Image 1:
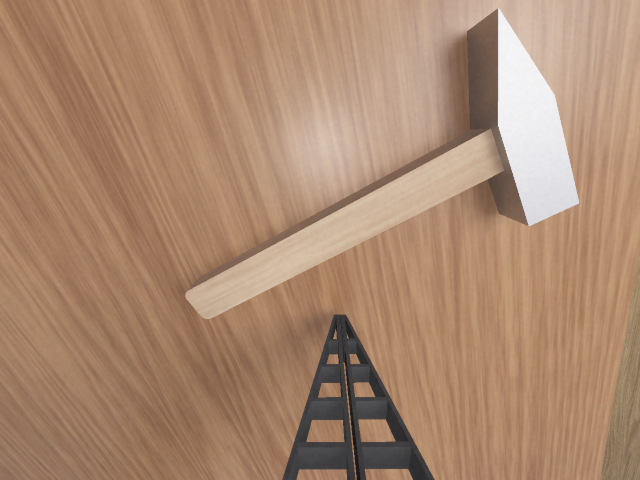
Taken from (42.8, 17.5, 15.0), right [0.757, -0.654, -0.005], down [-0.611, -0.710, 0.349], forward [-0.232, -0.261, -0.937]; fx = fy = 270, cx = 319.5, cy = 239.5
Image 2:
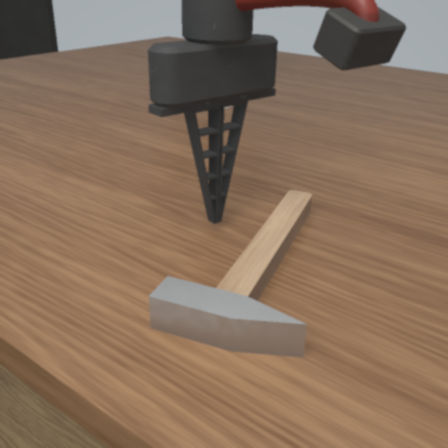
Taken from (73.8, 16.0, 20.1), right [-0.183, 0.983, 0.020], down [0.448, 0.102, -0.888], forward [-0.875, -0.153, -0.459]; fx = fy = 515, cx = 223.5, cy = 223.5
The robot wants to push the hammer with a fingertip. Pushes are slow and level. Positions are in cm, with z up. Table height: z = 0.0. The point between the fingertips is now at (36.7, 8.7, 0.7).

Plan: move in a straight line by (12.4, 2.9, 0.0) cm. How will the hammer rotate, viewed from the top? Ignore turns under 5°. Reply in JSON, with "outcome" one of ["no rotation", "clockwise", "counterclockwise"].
{"outcome": "clockwise"}

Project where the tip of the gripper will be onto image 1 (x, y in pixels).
(496, 148)

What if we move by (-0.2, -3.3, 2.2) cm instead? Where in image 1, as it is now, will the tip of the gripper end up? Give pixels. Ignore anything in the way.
(375, 380)

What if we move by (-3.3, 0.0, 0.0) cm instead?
(301, 346)
